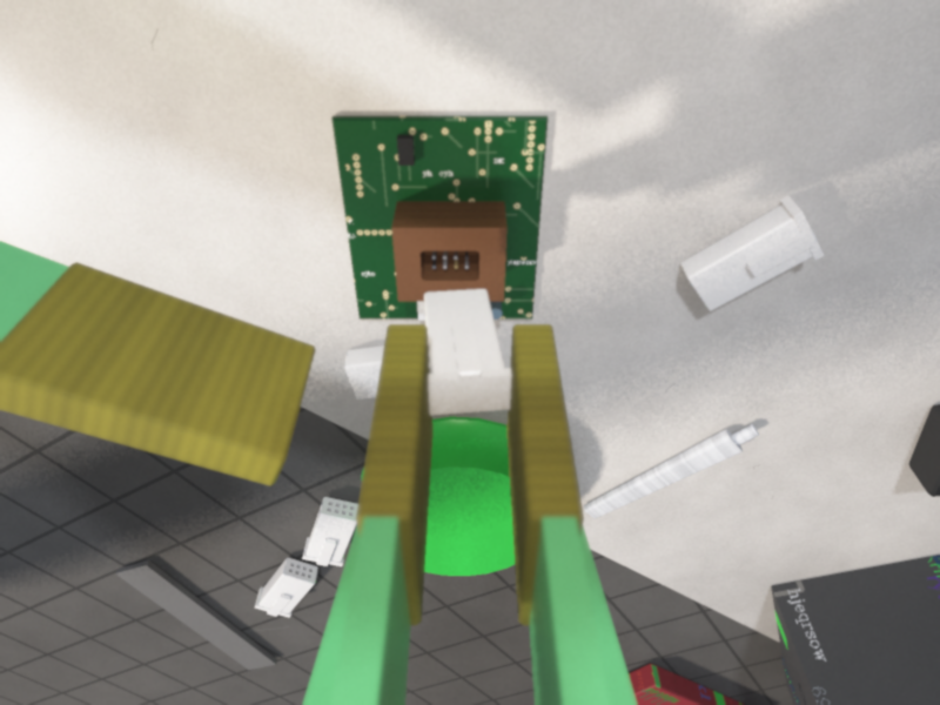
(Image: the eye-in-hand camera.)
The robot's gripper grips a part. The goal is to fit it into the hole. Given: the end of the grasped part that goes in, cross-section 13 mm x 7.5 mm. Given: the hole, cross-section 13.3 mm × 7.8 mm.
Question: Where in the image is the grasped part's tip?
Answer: [455, 304]
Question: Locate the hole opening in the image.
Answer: [450, 266]
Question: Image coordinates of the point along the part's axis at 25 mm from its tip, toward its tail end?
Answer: [468, 383]
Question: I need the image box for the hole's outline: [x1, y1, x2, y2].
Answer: [420, 251, 479, 280]
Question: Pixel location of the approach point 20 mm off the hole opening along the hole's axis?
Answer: [447, 318]
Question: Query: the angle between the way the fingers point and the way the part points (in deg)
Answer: 6 degrees
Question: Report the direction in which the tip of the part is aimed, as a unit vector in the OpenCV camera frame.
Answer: [-0.11, -0.62, 0.78]
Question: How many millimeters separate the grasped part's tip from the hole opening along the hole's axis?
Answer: 15 mm
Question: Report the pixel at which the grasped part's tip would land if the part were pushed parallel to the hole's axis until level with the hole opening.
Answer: [456, 267]
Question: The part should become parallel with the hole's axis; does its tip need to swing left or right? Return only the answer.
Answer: Right
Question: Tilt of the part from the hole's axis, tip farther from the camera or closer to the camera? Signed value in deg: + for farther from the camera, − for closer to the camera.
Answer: 1
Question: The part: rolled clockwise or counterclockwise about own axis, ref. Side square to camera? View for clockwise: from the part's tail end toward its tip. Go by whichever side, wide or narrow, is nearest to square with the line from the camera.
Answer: Clockwise
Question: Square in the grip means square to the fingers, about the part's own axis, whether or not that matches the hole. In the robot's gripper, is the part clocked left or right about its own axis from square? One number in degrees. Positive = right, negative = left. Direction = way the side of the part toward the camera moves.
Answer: 0
